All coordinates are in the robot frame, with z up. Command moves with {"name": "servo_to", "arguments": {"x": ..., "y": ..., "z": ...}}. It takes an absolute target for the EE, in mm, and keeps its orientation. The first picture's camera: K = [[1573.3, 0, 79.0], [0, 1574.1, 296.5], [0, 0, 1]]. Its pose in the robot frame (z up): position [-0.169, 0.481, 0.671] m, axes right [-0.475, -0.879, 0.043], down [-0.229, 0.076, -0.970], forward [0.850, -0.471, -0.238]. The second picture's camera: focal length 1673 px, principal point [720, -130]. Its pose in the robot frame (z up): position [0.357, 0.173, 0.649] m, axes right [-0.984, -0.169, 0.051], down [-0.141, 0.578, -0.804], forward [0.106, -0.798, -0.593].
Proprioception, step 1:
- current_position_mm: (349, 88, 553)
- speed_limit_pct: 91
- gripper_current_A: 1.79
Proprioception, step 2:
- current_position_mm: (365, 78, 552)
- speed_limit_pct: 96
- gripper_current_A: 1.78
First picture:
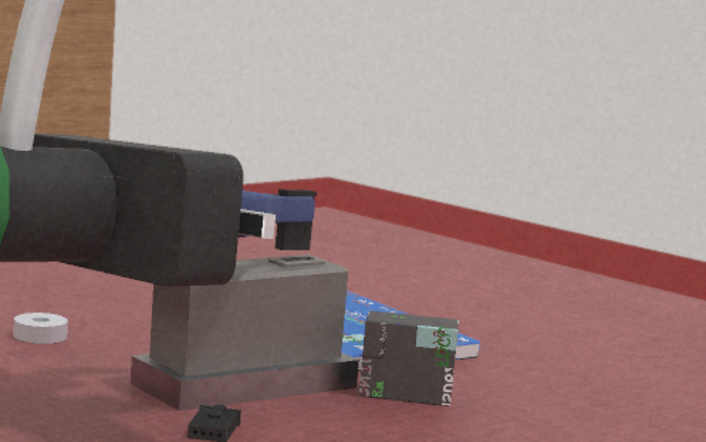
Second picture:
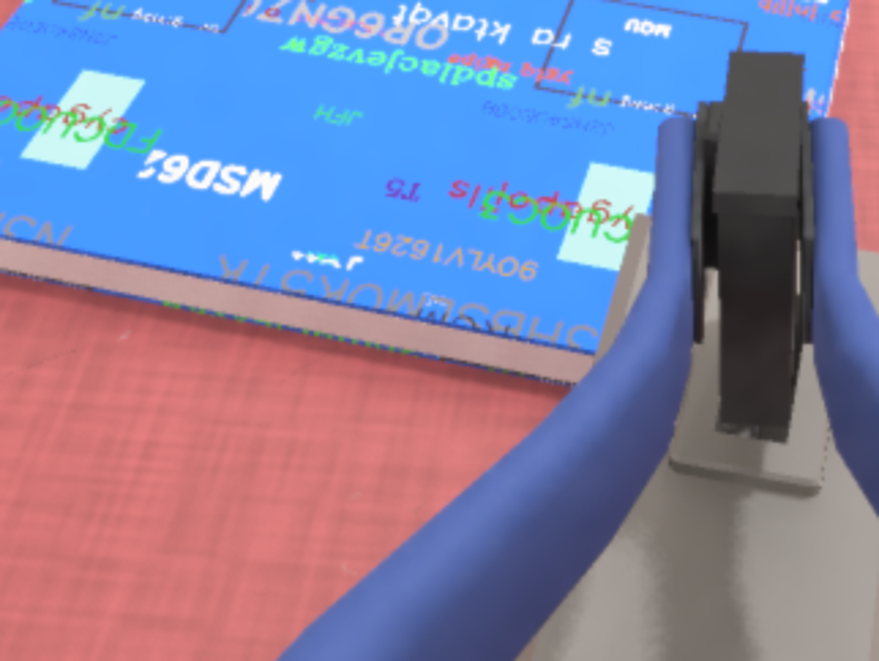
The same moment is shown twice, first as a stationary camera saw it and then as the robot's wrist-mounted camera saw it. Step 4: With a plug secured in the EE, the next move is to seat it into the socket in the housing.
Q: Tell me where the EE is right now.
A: (365, 78, 552)
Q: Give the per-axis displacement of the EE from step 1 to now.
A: (16, -10, -1)
